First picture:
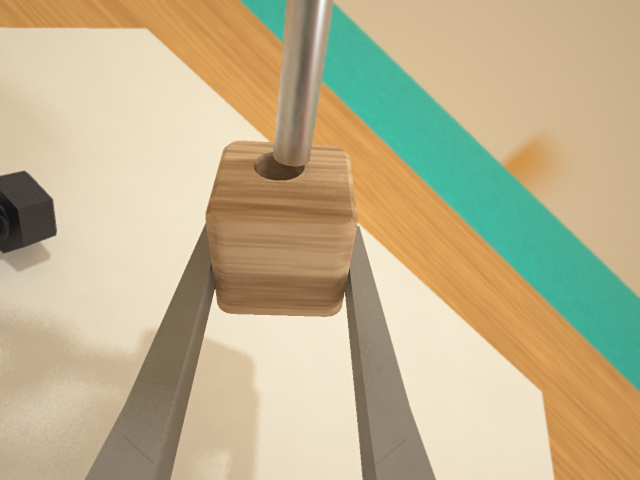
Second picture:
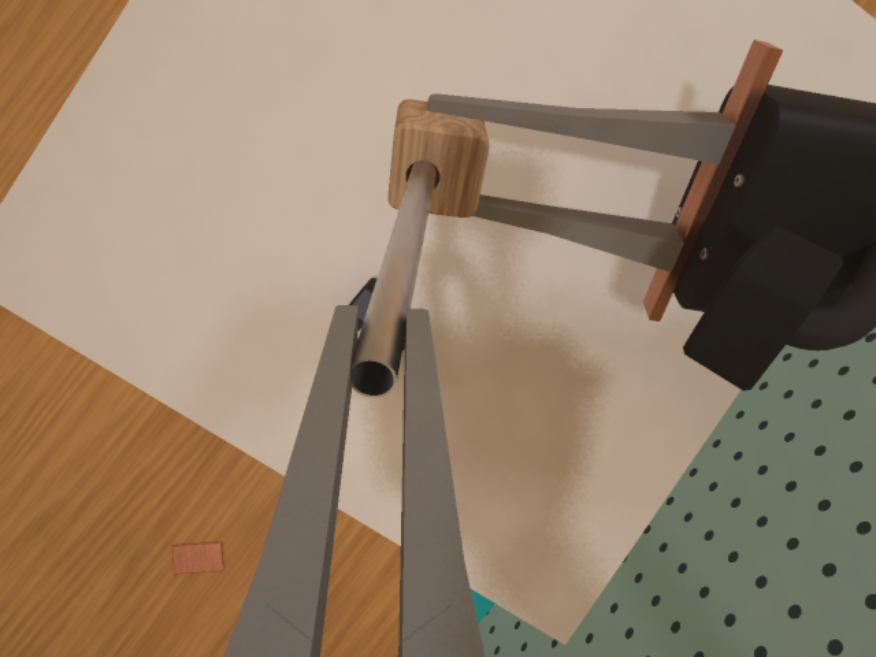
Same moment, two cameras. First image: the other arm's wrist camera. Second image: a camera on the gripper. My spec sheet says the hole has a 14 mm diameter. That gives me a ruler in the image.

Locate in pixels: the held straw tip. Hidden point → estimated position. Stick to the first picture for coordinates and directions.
[291, 156]
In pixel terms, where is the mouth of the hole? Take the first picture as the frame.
[279, 165]
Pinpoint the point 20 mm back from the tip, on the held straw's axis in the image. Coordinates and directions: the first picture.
[300, 83]
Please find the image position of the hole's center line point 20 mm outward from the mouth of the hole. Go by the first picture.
[280, 96]
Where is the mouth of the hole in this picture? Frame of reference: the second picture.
[422, 177]
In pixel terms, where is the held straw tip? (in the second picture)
[423, 172]
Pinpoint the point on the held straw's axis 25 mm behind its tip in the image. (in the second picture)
[418, 193]
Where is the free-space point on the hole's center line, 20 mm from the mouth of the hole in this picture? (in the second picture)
[422, 198]
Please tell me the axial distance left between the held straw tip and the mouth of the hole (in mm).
3
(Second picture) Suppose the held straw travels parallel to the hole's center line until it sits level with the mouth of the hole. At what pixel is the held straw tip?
[423, 169]
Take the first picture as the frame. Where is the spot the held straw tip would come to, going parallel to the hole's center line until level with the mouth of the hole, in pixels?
[291, 166]
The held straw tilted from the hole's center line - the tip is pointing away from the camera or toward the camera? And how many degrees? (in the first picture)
4° toward
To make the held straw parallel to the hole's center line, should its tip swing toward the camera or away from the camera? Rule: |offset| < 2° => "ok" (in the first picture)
Away
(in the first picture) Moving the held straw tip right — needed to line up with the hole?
No
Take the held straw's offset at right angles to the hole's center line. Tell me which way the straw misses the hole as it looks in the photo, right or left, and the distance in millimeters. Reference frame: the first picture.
Right, 3 millimeters
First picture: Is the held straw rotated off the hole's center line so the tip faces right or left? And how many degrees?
4° left
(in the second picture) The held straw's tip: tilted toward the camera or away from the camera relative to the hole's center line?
Away
